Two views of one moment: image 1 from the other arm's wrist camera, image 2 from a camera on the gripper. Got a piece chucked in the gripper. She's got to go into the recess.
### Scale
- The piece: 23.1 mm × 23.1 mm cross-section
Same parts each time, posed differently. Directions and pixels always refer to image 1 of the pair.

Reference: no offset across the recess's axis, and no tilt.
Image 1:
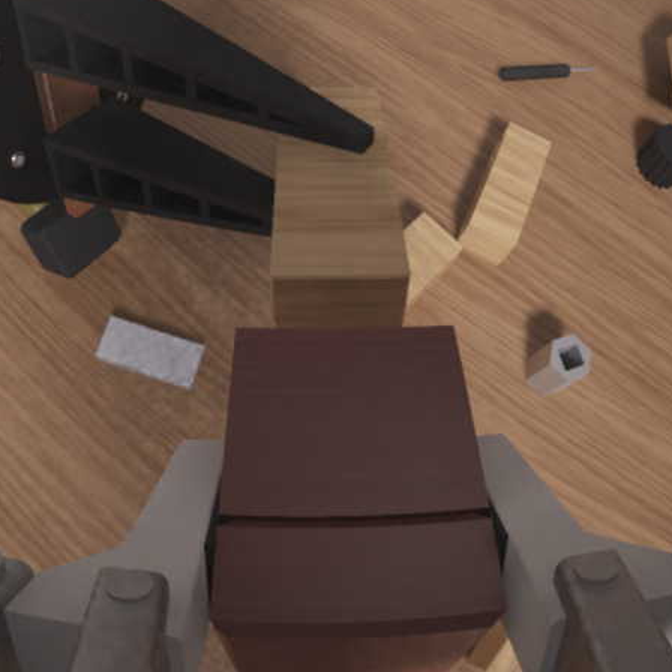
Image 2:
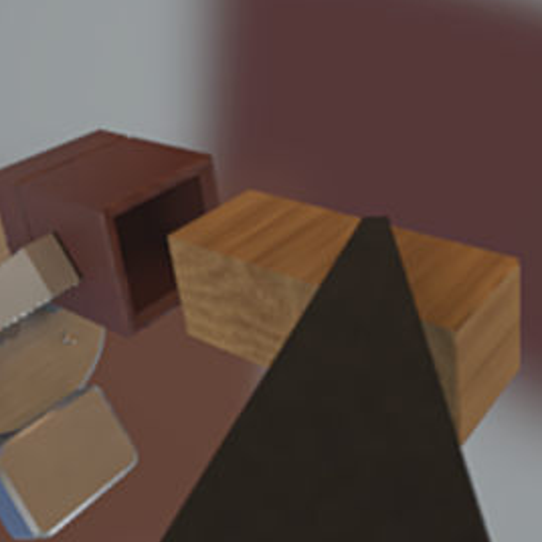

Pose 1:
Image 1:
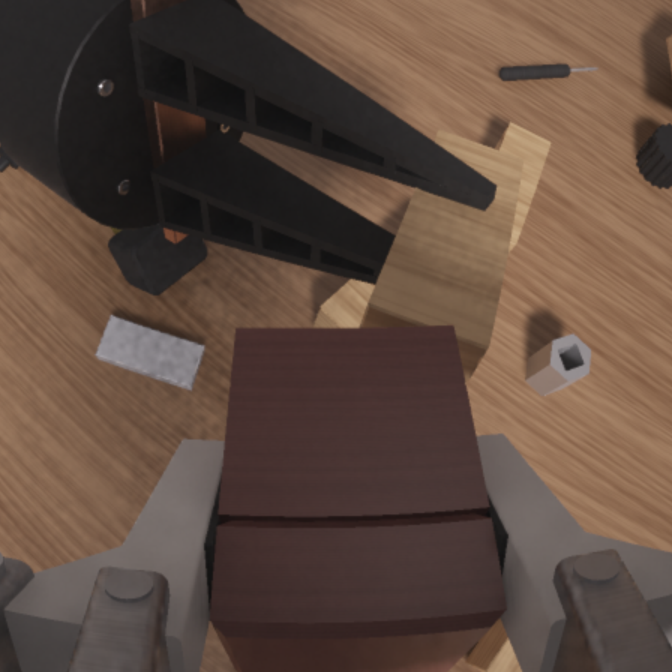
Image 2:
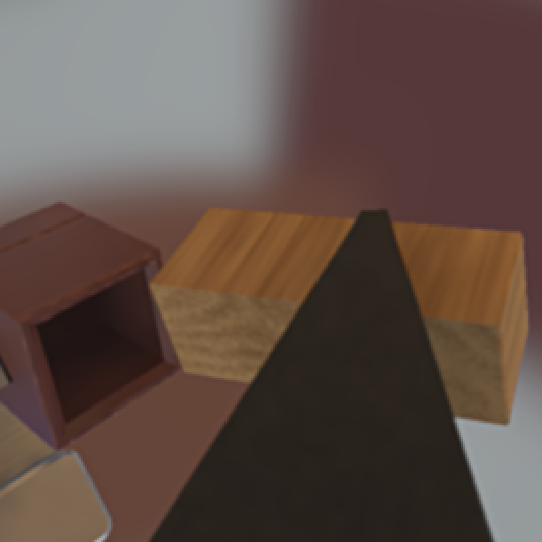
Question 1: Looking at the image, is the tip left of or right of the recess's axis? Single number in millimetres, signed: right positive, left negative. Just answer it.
+12
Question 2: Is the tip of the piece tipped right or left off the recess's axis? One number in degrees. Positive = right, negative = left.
-20.5
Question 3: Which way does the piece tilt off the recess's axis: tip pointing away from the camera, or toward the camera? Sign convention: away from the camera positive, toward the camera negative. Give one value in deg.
-4.1
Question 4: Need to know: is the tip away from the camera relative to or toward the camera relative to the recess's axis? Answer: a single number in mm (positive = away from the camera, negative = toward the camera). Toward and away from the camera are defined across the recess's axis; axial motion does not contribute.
+13
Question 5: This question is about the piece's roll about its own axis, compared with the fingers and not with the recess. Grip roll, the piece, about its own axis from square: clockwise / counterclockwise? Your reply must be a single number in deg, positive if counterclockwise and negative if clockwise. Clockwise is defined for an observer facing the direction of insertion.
+9.6

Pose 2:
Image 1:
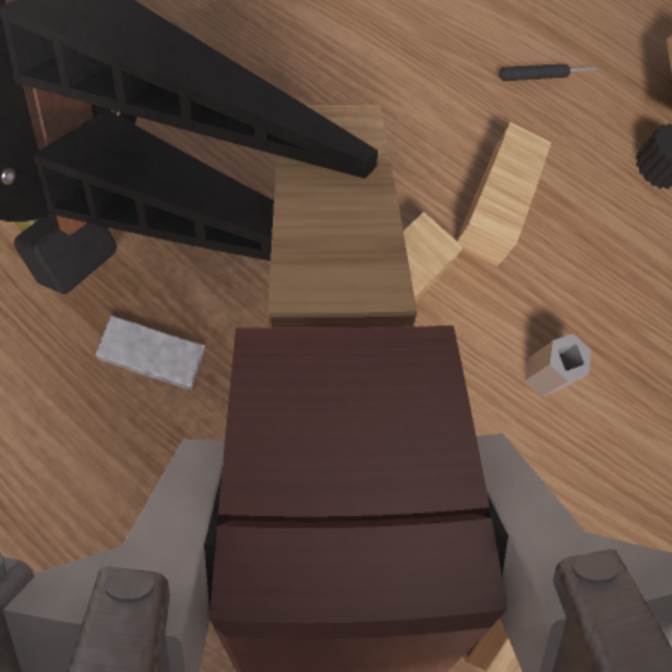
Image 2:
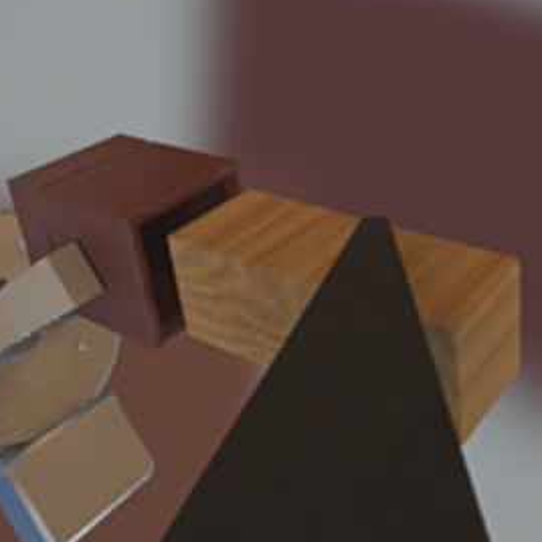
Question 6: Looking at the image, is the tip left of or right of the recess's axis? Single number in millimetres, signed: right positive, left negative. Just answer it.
0
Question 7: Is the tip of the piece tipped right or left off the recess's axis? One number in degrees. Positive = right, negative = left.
0.0
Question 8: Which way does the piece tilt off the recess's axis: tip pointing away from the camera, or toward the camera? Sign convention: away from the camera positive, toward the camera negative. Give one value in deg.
-0.1
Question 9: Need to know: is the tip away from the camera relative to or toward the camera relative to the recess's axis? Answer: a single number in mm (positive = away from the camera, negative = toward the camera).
0
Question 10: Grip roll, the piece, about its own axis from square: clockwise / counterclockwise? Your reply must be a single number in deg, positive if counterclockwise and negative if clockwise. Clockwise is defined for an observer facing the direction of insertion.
0.0

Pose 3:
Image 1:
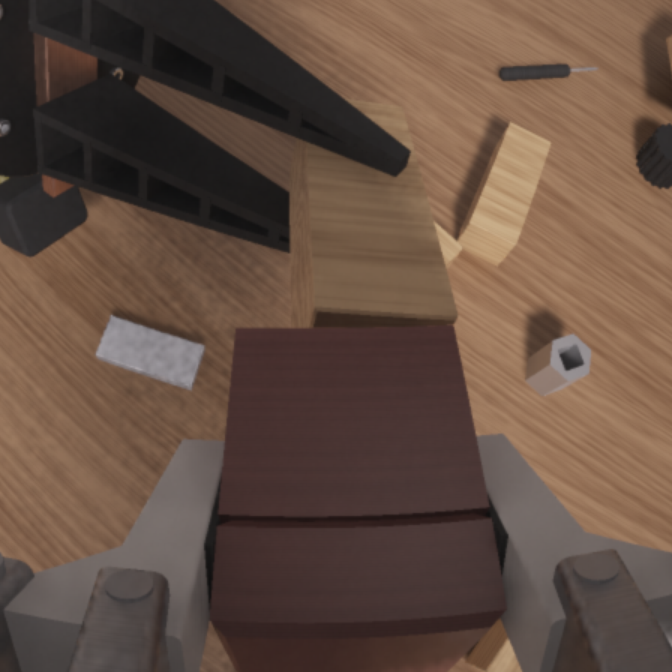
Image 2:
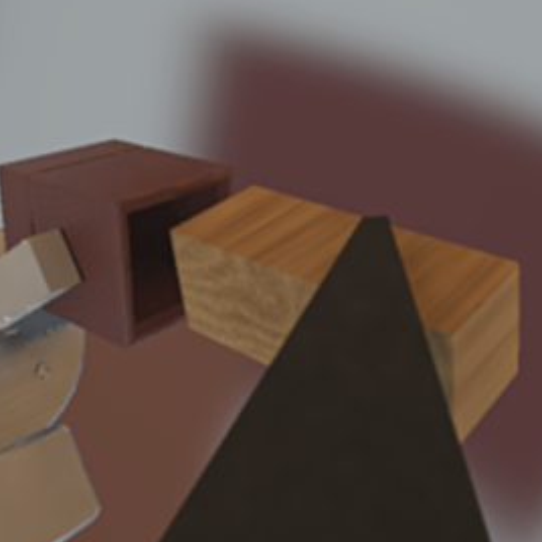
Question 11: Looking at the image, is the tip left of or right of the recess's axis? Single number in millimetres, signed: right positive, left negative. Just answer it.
+5
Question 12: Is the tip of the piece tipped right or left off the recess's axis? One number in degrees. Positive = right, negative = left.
+1.4
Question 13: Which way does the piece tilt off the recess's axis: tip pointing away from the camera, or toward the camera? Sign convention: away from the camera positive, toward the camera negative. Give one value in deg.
+1.2
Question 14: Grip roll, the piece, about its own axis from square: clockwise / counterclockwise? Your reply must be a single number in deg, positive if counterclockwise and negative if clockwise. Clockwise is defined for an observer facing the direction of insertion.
0.0
